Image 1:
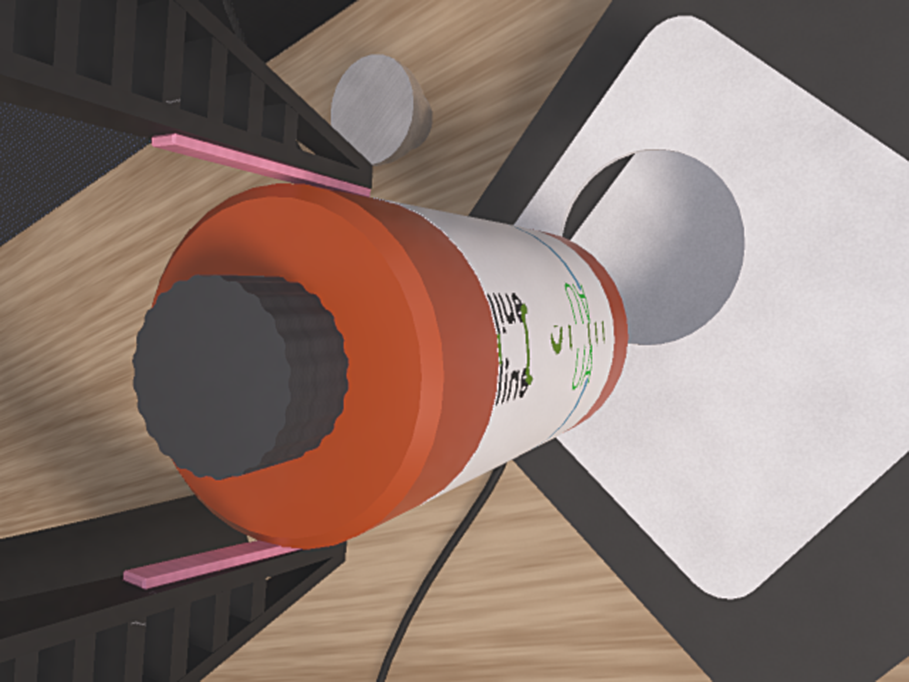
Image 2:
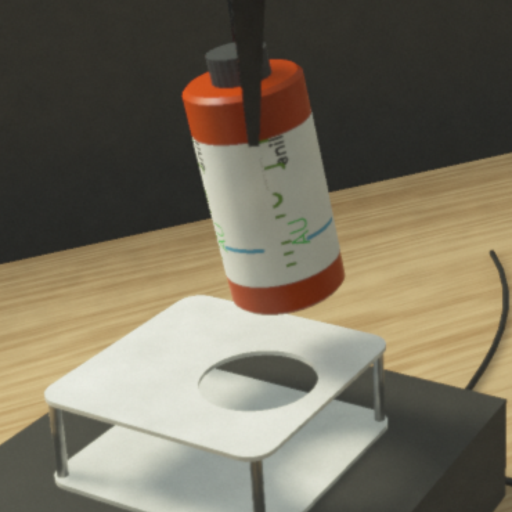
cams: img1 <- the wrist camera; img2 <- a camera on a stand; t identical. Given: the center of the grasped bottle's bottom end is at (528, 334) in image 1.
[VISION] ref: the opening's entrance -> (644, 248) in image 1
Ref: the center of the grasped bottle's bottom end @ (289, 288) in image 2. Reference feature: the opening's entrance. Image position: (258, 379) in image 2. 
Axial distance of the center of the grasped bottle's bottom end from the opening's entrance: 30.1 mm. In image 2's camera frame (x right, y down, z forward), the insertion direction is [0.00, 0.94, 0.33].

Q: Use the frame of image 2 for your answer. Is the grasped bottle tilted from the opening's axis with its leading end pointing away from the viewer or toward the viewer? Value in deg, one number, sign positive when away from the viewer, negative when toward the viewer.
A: +1
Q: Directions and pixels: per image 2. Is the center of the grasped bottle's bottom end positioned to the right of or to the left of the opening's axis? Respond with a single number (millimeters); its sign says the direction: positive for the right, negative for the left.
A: +15
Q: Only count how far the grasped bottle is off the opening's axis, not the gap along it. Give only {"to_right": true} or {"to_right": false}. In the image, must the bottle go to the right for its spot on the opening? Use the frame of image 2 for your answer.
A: {"to_right": false}
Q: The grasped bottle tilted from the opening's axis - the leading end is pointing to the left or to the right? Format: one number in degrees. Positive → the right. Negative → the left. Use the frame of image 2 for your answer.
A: +9
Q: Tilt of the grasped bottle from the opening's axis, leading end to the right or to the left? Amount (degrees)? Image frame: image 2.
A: 9° right
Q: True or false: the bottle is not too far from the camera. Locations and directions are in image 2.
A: False
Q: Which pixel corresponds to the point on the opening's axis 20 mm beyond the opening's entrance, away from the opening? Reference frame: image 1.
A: (613, 243)
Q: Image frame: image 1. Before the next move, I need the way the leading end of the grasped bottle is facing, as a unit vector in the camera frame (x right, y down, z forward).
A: [0.43, -0.05, 0.90]
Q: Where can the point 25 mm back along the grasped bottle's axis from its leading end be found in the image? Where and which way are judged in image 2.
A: (278, 237)
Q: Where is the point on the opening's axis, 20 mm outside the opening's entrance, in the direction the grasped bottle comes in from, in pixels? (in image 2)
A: (256, 337)
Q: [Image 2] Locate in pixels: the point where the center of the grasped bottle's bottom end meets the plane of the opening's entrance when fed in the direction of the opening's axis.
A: (293, 350)
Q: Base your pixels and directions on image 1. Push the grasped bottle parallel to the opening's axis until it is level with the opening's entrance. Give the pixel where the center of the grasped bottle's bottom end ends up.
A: (582, 330)
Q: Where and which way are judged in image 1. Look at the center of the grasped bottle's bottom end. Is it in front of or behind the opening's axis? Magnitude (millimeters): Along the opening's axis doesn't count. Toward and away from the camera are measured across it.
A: 17 mm behind
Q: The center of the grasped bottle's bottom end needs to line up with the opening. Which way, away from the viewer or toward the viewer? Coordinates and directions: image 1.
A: toward
